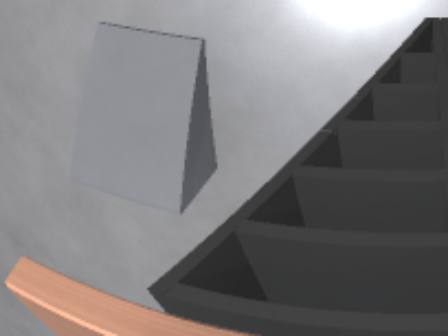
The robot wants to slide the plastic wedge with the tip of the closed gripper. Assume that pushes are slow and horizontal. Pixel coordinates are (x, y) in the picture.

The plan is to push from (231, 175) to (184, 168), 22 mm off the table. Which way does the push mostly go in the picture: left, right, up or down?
left

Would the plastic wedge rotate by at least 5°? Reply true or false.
true
